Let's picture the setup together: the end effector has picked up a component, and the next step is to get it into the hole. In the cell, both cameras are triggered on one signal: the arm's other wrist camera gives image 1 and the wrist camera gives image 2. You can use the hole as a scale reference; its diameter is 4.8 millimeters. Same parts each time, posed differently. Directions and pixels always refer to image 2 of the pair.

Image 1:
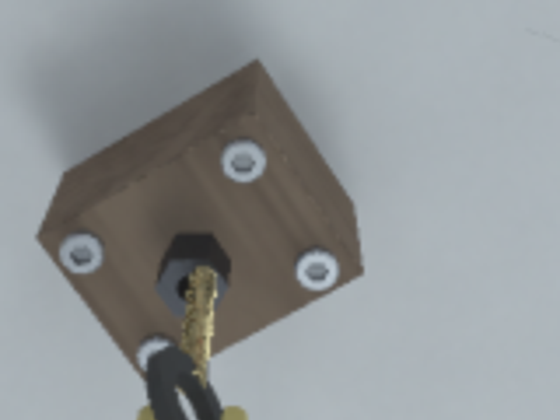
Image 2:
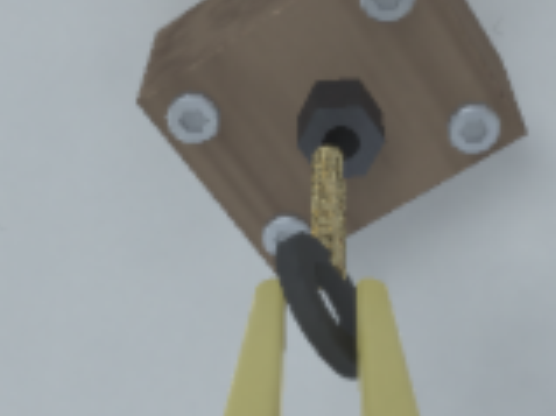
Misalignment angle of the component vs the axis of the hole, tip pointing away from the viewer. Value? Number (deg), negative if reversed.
0
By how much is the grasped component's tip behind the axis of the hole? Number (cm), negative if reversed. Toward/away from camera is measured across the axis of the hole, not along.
0.20
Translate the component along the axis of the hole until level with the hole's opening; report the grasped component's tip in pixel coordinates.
(327, 158)

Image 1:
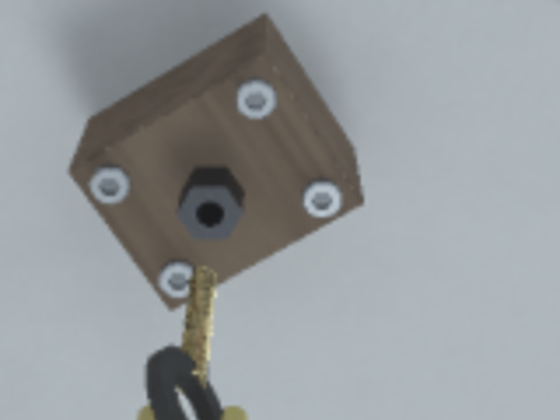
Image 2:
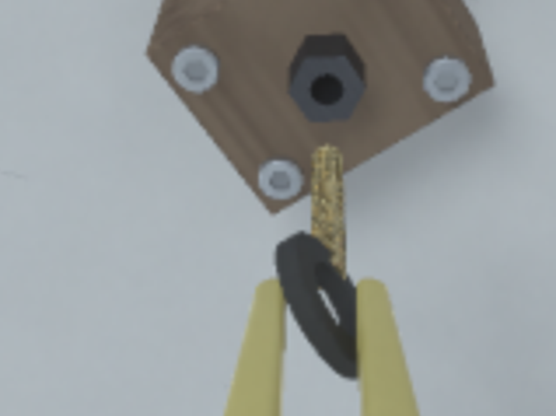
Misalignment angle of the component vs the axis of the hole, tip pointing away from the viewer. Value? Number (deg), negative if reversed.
0
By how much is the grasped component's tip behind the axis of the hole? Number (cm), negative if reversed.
0.00
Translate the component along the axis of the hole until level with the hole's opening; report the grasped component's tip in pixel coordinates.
(326, 90)

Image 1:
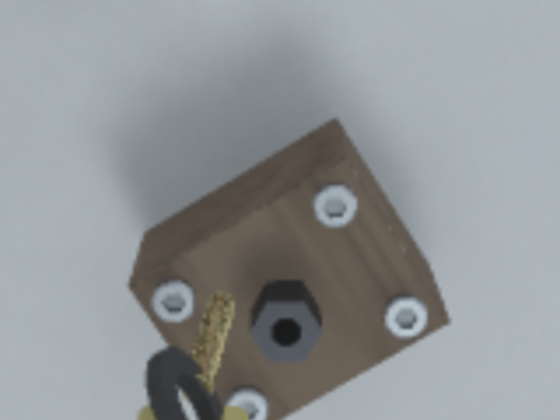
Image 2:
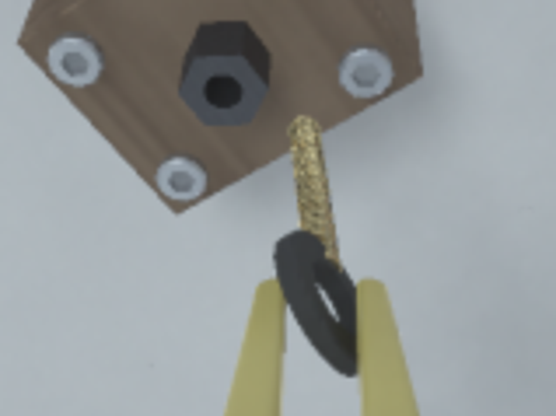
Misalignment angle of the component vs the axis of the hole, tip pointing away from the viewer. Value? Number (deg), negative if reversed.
1
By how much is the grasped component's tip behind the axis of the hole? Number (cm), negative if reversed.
0.39
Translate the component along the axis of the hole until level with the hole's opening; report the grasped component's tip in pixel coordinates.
(304, 125)
